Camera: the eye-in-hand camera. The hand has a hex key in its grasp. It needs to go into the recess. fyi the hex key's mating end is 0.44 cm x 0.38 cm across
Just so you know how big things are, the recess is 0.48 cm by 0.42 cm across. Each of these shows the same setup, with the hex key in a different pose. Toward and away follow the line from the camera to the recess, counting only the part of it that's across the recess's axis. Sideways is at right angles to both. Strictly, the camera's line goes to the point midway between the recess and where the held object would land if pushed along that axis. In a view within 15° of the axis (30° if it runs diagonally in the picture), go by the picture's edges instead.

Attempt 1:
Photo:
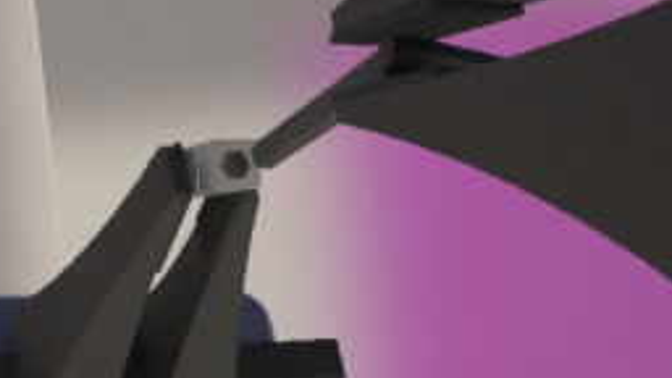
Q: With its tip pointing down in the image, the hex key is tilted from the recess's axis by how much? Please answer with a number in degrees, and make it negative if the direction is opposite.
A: 9
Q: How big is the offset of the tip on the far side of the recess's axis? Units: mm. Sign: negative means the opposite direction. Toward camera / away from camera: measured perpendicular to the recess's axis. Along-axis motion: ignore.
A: -2

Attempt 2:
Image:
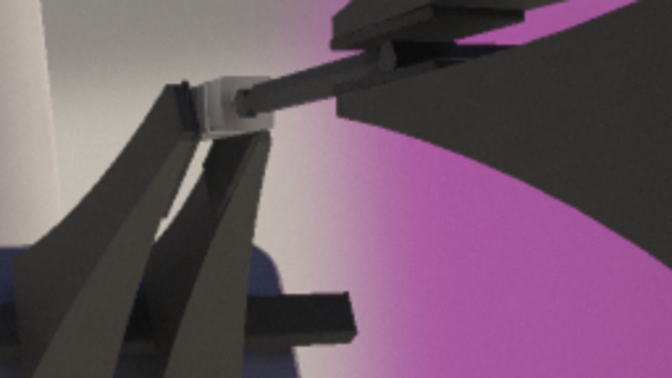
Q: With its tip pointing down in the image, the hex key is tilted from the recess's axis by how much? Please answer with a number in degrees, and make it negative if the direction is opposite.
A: 0
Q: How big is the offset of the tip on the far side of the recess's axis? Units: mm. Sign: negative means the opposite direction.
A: 0

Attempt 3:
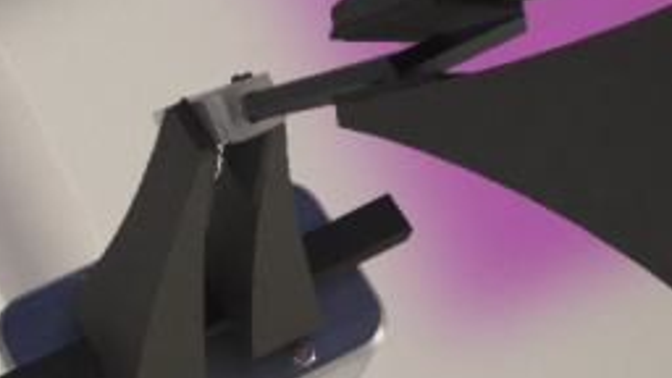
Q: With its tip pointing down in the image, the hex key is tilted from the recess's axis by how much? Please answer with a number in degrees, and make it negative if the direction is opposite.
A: 0
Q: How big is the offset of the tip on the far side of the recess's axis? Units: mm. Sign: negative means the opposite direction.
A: 0

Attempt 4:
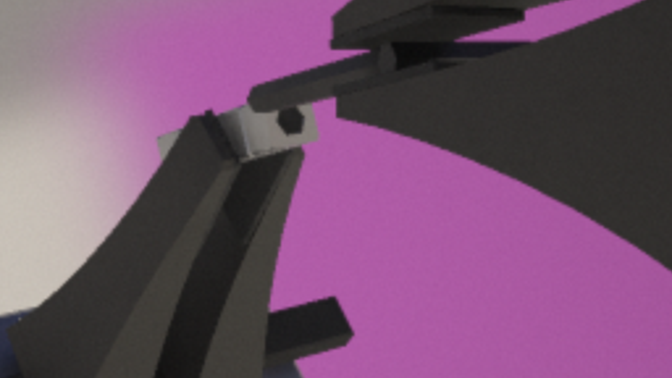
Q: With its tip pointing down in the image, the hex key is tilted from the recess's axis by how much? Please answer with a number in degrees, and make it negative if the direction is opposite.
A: -2
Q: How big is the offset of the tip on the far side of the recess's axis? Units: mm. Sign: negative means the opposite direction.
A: -4

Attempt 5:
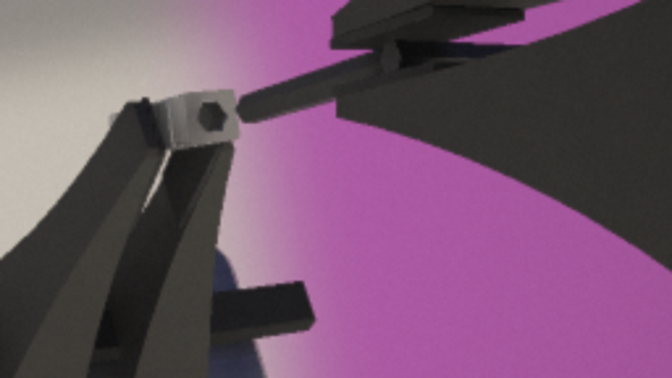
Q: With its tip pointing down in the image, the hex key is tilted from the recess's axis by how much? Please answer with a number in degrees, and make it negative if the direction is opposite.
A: 2
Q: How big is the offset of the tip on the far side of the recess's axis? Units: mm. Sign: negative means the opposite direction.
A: 2

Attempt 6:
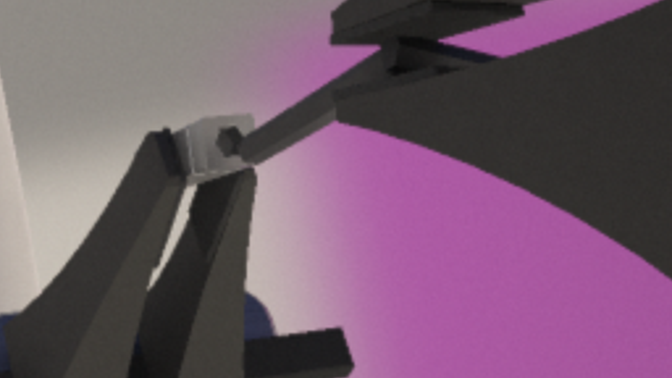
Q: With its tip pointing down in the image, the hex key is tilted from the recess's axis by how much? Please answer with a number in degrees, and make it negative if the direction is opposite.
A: 5

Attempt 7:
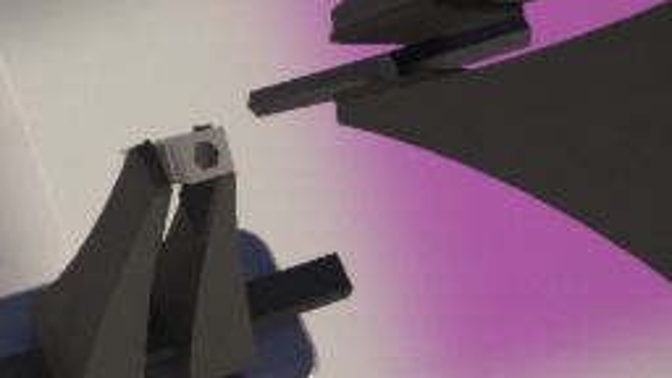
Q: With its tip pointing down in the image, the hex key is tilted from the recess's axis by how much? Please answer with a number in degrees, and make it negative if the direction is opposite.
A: 0
